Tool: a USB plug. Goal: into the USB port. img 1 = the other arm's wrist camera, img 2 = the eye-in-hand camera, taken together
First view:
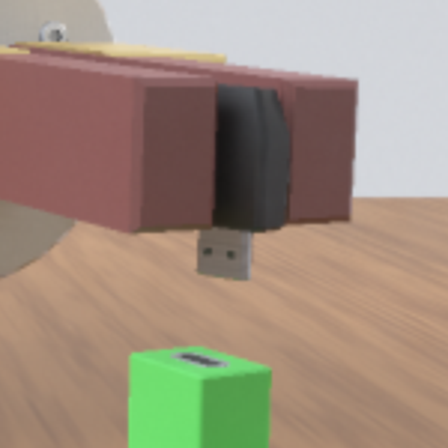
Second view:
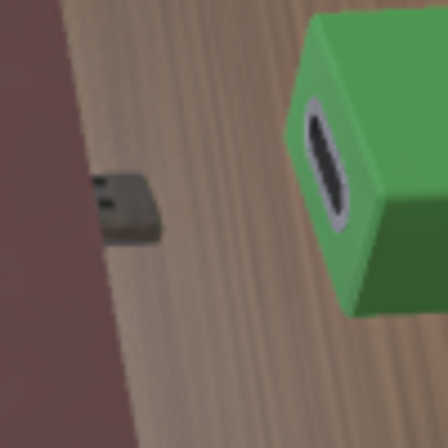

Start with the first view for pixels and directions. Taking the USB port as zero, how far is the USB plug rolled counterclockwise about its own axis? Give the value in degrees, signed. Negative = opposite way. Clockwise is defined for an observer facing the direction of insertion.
21
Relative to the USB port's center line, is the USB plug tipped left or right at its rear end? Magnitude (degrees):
right, 2°
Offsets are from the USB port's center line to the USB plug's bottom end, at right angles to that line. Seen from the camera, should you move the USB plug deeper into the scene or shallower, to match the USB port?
Shallower
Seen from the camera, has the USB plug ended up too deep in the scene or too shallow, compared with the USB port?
Too deep
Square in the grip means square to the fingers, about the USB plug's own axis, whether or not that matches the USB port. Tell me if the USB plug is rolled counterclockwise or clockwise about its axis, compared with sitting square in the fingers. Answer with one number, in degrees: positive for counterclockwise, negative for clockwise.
21
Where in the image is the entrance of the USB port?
(199, 360)
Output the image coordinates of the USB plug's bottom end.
(223, 277)
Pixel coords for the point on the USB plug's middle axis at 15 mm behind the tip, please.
(229, 165)
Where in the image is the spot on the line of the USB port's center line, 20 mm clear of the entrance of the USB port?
(203, 211)
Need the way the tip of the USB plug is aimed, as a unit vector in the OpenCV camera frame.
[-0.07, 0.98, 0.19]
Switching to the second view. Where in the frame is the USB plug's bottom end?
(152, 207)
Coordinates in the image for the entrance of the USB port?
(326, 163)
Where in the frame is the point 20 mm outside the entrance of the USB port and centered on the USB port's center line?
(21, 179)
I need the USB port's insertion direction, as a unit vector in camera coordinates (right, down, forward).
[1.00, -0.05, -0.01]
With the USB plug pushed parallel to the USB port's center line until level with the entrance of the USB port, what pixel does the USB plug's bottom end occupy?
(316, 198)
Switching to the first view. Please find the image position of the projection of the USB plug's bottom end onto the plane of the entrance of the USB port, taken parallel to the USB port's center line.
(221, 357)
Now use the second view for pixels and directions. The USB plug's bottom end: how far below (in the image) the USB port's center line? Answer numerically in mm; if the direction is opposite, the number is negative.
2
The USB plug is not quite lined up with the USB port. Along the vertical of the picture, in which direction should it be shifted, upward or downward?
Upward
